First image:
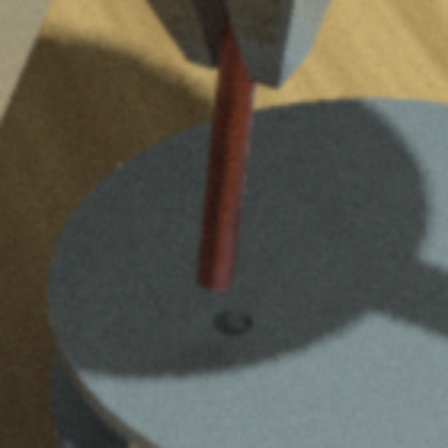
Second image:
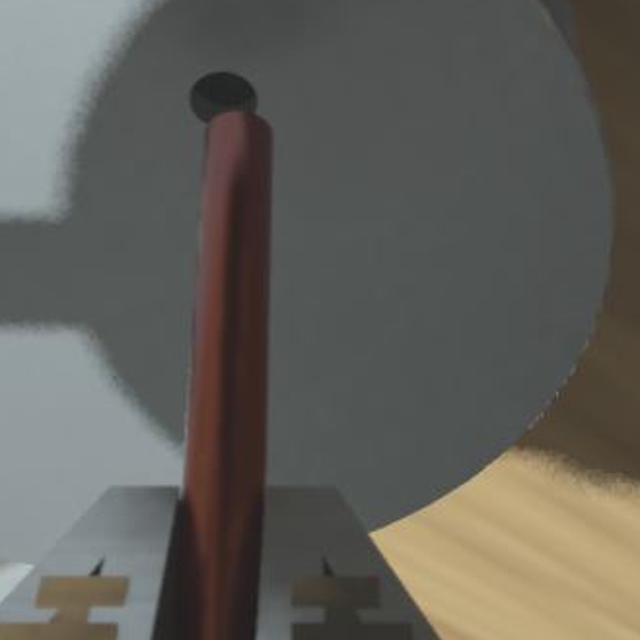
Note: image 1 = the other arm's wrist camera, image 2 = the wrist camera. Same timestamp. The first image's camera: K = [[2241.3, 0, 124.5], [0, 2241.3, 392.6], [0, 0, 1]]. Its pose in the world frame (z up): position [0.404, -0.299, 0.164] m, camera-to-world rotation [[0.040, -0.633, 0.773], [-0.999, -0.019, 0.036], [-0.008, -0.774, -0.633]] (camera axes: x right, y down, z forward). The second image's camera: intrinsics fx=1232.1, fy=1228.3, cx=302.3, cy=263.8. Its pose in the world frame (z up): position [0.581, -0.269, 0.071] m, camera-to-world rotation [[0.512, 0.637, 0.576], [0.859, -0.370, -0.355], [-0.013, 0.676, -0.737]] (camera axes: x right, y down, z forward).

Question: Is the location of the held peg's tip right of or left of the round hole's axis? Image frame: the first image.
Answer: Left

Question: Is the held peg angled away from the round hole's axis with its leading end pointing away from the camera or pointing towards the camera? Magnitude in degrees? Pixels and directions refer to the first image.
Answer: 9° towards

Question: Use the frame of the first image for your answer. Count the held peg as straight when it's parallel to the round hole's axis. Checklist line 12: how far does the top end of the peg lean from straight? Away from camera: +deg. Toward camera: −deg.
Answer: 9°

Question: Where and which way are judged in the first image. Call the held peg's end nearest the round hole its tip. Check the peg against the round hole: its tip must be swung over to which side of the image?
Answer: Right

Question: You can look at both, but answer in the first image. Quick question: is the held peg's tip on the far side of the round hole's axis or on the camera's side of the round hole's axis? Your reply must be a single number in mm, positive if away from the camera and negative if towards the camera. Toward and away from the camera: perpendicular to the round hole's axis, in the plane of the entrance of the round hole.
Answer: -1

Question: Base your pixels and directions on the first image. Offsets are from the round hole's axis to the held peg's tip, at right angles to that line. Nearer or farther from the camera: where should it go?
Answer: farther
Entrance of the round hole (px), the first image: (232, 322)
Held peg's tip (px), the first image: (214, 281)
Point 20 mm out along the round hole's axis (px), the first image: (236, 186)
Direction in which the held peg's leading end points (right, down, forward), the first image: [-0.08, 0.86, 0.50]
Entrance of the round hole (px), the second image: (223, 100)
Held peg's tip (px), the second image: (239, 135)
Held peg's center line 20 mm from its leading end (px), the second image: (228, 388)
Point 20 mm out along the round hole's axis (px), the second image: (203, 290)
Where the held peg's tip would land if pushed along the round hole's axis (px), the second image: (244, 77)
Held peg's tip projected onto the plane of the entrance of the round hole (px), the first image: (213, 326)

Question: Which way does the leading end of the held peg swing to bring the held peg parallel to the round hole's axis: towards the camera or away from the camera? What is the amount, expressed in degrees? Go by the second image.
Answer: 10° away
